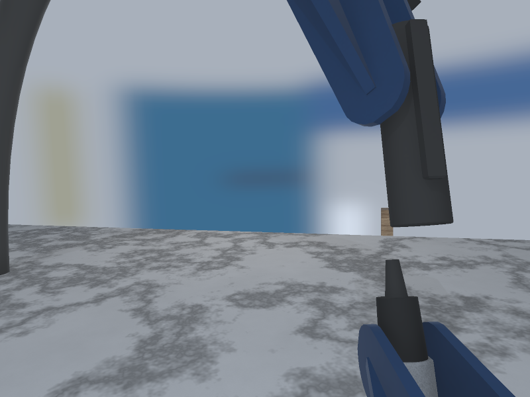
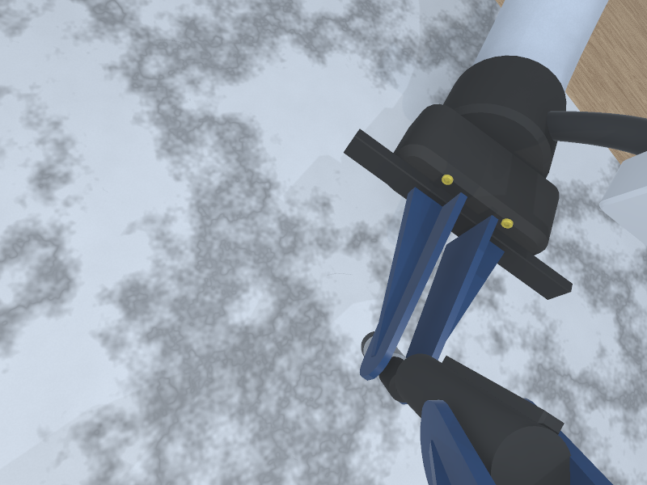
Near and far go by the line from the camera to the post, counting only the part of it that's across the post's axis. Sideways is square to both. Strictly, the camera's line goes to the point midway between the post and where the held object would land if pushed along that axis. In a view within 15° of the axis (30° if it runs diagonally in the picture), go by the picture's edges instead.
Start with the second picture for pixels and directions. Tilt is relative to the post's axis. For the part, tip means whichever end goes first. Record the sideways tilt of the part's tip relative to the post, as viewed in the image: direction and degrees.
Left, 4°

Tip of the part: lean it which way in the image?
Right

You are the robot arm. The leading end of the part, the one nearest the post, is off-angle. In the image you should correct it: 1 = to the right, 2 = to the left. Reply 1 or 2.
1

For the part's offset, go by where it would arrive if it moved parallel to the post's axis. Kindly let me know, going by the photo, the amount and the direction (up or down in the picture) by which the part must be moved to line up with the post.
Down, 9.1 mm

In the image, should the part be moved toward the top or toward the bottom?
Bottom

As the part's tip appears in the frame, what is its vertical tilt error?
Tip tilted down

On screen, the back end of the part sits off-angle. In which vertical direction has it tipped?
Up

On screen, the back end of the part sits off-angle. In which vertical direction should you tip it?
Down
